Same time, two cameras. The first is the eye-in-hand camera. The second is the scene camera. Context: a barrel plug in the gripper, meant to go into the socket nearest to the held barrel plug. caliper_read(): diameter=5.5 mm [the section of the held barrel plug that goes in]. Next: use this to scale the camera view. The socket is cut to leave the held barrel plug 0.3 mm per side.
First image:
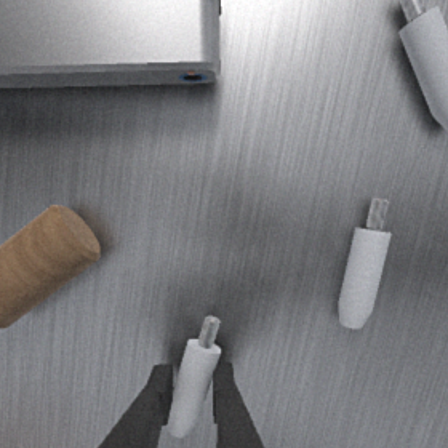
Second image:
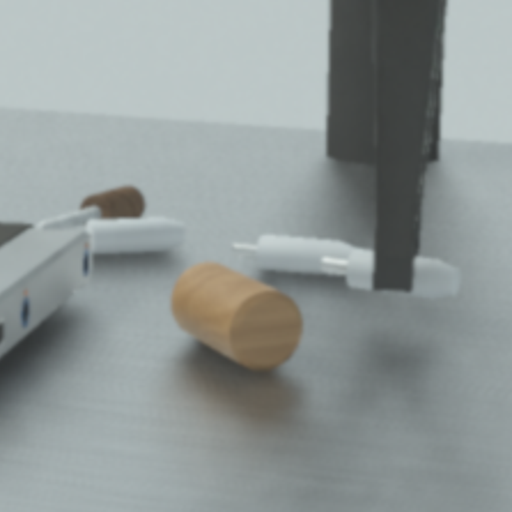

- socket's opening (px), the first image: (192, 77)
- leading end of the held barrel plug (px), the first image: (213, 318)
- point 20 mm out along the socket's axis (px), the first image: (195, 144)
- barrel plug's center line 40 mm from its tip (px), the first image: (182, 416)
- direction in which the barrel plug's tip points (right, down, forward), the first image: [0.29, -0.93, -0.24]
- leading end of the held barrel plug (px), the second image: (323, 263)
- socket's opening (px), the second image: (86, 262)
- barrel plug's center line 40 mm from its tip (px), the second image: (436, 279)
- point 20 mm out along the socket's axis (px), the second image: (145, 266)
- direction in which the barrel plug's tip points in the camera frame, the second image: [-0.91, -0.13, 0.39]
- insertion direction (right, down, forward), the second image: [-0.99, -0.05, 0.10]
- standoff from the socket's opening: 78.0 mm
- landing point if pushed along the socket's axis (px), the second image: (89, 251)
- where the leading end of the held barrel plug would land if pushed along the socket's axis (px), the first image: (206, 74)
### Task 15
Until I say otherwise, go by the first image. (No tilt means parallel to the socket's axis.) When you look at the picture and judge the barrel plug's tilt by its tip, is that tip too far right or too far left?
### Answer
The tip is too far right.
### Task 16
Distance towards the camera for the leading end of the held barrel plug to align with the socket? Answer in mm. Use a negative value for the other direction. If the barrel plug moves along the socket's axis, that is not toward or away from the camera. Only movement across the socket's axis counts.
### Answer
-3.2
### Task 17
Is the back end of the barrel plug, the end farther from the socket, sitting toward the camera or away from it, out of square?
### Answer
Away from it
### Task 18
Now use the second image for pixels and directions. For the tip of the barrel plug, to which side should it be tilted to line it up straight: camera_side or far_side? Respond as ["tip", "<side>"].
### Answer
["tip", "camera_side"]
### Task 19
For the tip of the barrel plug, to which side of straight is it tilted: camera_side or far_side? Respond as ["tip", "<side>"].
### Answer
["tip", "far_side"]
